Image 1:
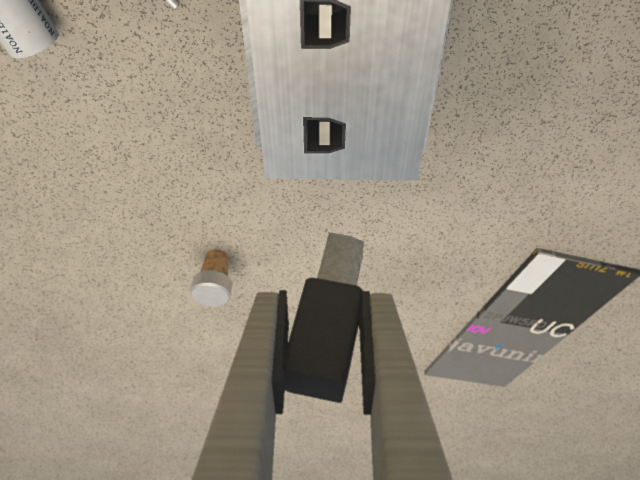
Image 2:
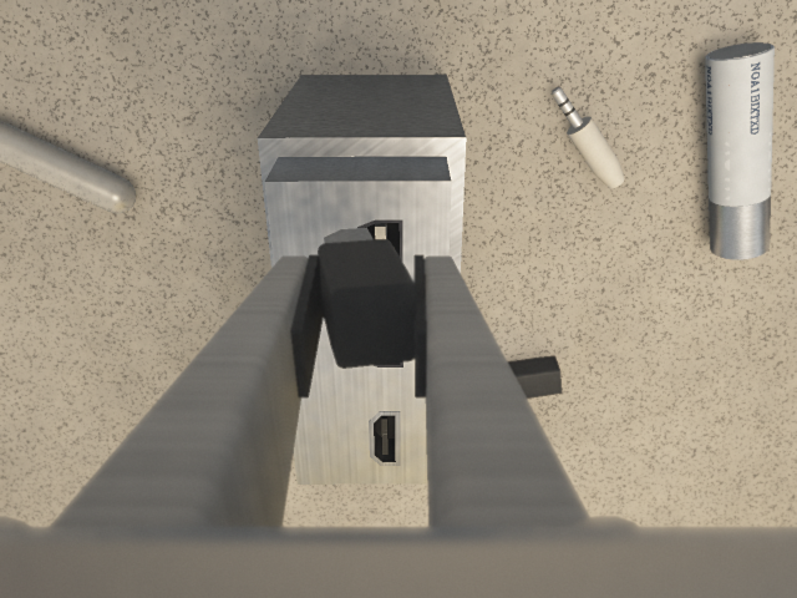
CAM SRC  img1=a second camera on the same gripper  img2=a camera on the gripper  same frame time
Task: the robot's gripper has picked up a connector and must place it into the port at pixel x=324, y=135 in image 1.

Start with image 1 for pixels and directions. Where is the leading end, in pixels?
(346, 245)
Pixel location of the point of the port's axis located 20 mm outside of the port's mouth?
(323, 199)
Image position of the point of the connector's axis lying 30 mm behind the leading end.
(313, 382)
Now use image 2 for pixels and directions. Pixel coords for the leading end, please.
(346, 251)
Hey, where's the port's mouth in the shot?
(380, 242)
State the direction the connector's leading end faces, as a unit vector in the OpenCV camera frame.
[-0.21, -0.39, 0.90]
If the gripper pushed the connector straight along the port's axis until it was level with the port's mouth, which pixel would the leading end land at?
(354, 201)
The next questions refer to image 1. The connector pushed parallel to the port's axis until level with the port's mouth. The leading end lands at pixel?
(345, 166)
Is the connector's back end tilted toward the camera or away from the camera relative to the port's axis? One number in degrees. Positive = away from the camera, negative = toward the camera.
5.7
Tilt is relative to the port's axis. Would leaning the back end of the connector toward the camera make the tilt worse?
No
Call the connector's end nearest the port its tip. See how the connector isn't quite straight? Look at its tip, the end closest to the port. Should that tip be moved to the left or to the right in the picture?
Left
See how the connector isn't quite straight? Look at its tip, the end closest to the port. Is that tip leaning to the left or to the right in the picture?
Right
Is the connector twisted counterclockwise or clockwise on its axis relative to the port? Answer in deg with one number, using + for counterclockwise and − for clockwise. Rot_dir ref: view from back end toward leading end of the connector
0.0
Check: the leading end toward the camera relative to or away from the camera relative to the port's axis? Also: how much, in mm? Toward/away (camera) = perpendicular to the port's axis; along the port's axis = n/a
Away, 9 mm
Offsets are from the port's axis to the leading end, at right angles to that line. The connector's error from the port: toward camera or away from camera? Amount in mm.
Away from camera, 9 mm.
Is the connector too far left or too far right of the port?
right
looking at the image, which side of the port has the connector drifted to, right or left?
right
